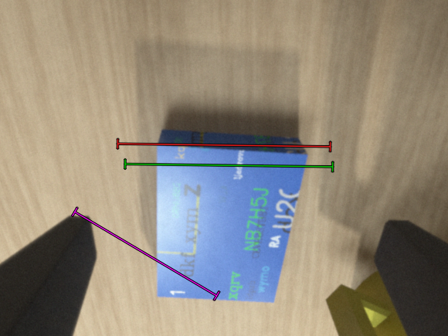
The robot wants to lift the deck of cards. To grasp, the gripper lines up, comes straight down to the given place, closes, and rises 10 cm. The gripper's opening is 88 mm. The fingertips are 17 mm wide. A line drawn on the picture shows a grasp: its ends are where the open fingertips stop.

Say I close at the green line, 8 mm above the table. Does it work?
Yes
